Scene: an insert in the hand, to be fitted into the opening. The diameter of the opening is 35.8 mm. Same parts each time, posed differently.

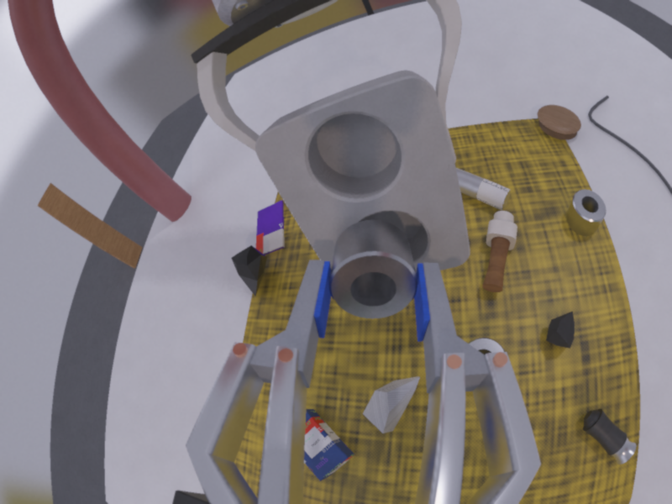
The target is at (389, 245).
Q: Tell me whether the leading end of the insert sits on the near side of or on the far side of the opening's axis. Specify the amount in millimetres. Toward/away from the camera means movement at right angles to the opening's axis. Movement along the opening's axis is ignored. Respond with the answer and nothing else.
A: 1.0 mm to the far side
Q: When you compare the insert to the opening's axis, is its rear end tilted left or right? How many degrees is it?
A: 2.3 degrees right
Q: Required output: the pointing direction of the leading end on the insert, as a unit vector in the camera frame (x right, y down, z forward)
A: [0.08, -0.56, 0.82]
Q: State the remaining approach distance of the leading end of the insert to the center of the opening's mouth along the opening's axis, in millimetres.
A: 4.7 mm

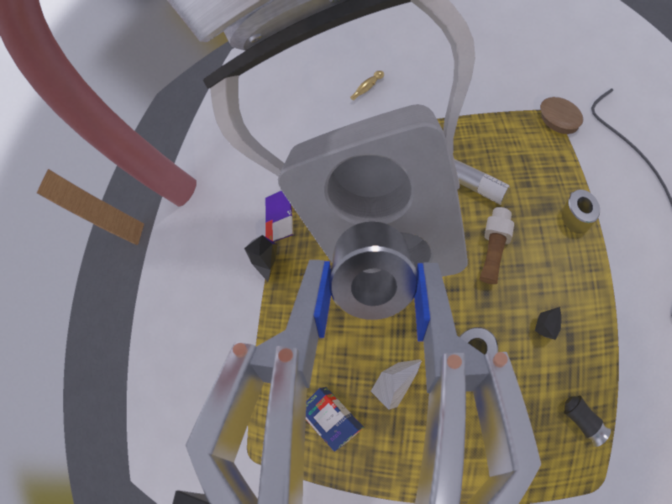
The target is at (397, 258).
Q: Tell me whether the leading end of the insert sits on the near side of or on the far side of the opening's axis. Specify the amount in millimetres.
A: 16.7 mm to the near side
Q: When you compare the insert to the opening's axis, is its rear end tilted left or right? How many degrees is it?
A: 4.8 degrees right
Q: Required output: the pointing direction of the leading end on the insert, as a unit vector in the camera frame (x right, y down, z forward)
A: [0.06, -0.48, 0.88]
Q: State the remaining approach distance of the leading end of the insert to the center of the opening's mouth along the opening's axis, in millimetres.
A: 12.9 mm

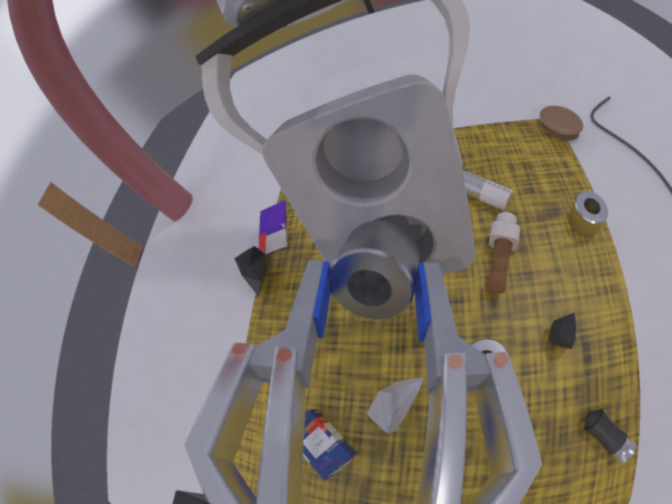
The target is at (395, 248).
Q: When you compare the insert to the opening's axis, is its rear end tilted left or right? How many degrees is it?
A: 10.6 degrees left
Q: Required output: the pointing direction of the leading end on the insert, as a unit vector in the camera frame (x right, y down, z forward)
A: [0.31, -0.51, 0.80]
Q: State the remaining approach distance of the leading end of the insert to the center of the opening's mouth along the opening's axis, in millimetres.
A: 4.7 mm

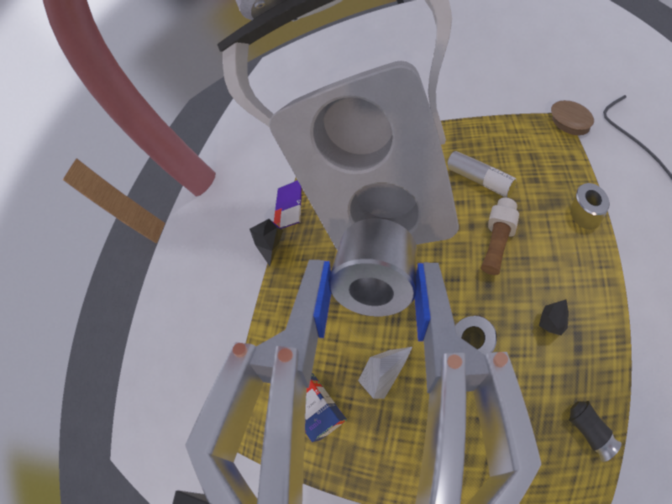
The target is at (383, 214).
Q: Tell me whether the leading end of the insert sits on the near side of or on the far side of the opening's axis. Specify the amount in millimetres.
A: 0.0 mm
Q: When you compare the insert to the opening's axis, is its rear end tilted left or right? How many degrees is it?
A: 0.0 degrees
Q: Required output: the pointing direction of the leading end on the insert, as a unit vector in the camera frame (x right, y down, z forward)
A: [0.21, -0.68, 0.70]
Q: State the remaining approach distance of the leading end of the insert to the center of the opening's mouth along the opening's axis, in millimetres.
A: 26.5 mm

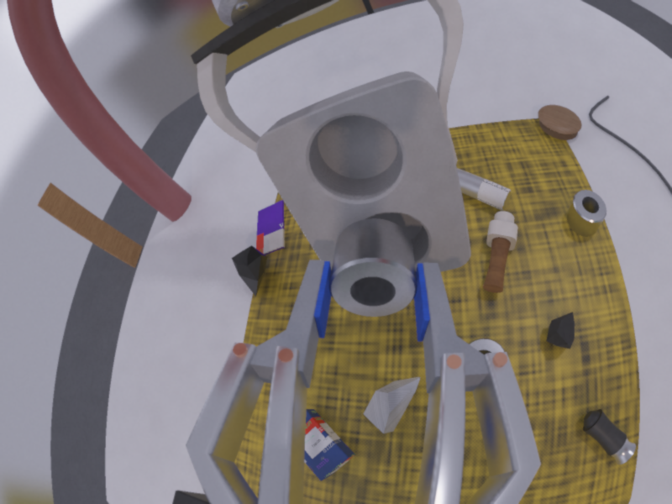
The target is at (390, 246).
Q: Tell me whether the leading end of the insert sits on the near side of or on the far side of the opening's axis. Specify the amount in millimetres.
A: 1.5 mm to the near side
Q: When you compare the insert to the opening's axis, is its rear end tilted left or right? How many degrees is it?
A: 0.0 degrees
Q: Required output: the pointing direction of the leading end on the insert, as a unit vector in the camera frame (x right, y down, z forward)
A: [0.11, -0.67, 0.74]
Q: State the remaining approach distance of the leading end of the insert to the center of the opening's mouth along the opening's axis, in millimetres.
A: 4.1 mm

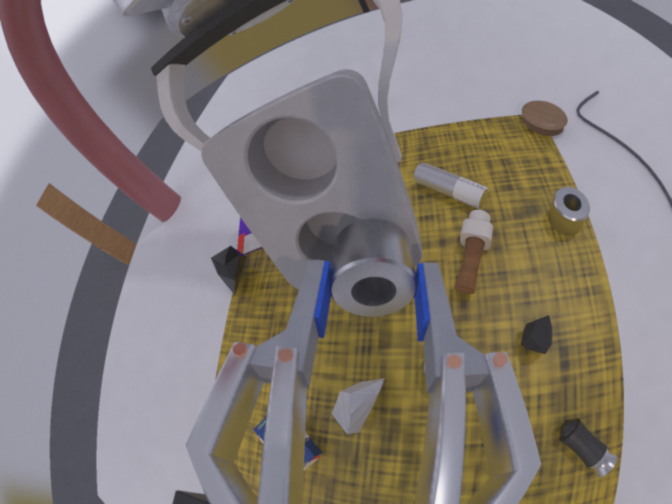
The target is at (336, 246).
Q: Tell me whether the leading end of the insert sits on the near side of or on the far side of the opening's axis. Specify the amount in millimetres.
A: 1.8 mm to the near side
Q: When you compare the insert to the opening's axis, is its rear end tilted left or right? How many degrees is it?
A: 3.3 degrees right
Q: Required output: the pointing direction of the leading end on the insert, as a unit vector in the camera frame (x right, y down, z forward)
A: [0.05, -0.67, 0.74]
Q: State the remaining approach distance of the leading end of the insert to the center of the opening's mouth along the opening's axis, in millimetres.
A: 2.1 mm

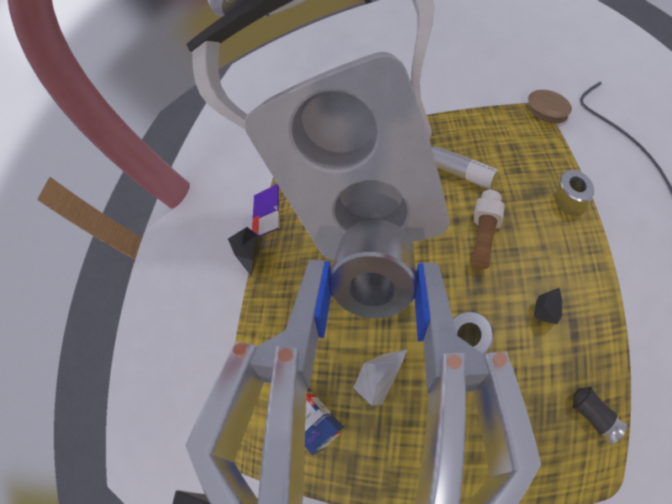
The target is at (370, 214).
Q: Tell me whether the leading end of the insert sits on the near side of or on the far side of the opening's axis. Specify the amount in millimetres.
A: 7.0 mm to the far side
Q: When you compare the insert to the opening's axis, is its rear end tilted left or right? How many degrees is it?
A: 3.5 degrees left
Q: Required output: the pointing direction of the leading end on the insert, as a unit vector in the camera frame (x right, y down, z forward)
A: [0.17, -0.57, 0.80]
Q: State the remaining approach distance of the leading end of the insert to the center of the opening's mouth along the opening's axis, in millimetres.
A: 19.9 mm

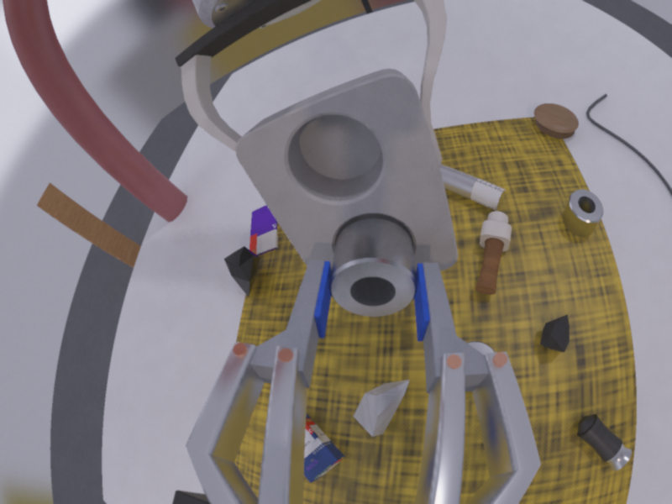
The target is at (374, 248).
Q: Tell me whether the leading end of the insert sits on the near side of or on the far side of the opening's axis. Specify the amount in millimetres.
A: 0.0 mm
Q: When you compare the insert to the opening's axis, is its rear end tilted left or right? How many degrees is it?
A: 0.0 degrees
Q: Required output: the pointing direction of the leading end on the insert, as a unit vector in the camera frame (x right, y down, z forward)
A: [0.11, -0.67, 0.74]
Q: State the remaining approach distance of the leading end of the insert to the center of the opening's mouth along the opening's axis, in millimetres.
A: 1.4 mm
